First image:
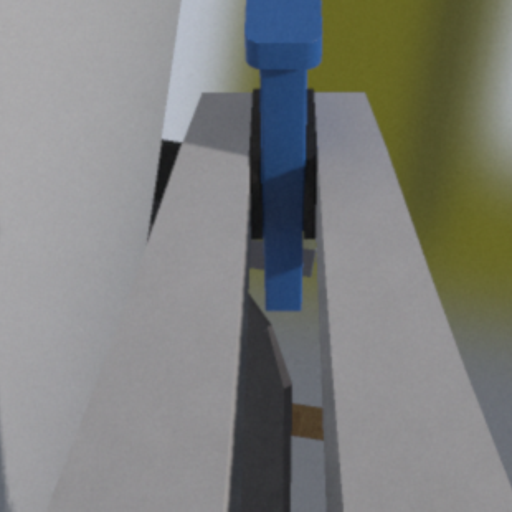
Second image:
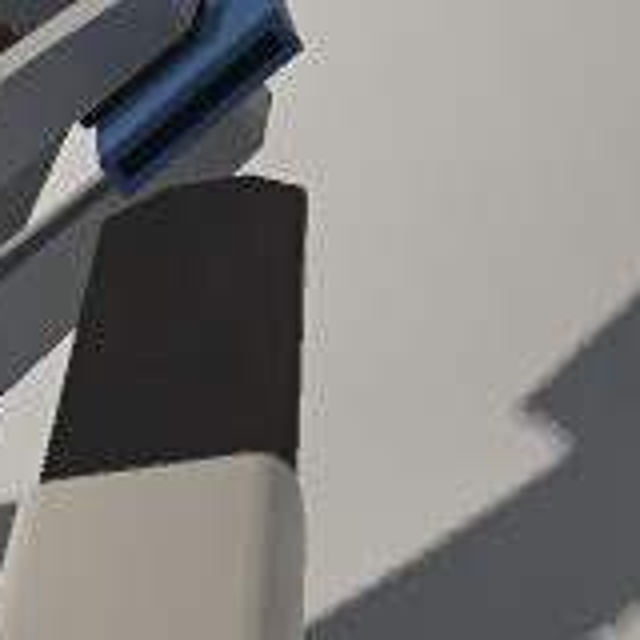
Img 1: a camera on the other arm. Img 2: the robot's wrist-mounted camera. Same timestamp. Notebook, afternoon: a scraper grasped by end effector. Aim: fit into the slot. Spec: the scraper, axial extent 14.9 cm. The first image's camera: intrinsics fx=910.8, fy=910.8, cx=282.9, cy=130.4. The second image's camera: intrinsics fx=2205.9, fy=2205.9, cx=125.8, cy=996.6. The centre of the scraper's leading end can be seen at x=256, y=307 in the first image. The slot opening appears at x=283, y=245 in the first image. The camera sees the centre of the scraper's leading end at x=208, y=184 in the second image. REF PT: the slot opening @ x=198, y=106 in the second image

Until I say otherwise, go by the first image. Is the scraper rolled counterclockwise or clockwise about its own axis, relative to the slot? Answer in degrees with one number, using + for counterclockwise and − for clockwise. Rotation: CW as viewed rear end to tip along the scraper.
-29

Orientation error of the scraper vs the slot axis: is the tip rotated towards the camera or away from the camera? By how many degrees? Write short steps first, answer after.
Tip at x=256, y=307
50 mm back along its center line: x=260, y=489
If it were straight, that would be at x=261, y=459
The difference has a component of 30.4 px towards the camera
At about 4.98 px/mm, that's 30.4 / 4.98 = 6.1 mm
Its rear end leans asin(6.1 / 50) = 7° that way, so its tip points away from the camera
Answer: 7° away

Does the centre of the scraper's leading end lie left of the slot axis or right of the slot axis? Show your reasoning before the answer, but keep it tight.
Tip at x=256, y=307, slot at x=283, y=245
Gap along the axis ≈ 12.0 mm
Pushed straight in, it lands at x=255, y=259
Its miss has a component of 28.4 px left
Scale that way ≈ 6.69 px/mm
Offset = 28.4 / 6.69 = 4.2 mm
Answer: Left

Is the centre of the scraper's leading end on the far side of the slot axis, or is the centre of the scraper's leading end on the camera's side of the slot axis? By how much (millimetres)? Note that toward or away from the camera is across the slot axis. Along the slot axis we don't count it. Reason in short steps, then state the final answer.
The first image: tip at x=256, y=307, slot at x=283, y=245
The second image: tip at x=208, y=184, slot at x=198, y=106
Let g be the gap along the axis, d the offset away from the first image's camera, and s the offset to the right in the first image
s ≈ -4.3 mm
In the first image it looks 9.8 mm out along the axis: 0.64 g - 0.77 d - 0.02 s = 9.8
In the second image it looks -0.5 mm across the axis (right is positive): 0.9 d - 0.44 s = -0.5
Solving: g = 12.0 mm, d = -2.7 mm
Answer: 2.7 mm to the camera's side

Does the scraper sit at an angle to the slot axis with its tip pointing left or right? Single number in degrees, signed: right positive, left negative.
0
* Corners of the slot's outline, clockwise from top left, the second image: x=114, y=164, x=272, y=27, x=286, y=46, x=128, y=182
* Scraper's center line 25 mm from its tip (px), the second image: x=195, y=274
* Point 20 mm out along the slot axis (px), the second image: x=207, y=152
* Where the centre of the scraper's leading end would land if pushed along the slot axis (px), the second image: x=203, y=155
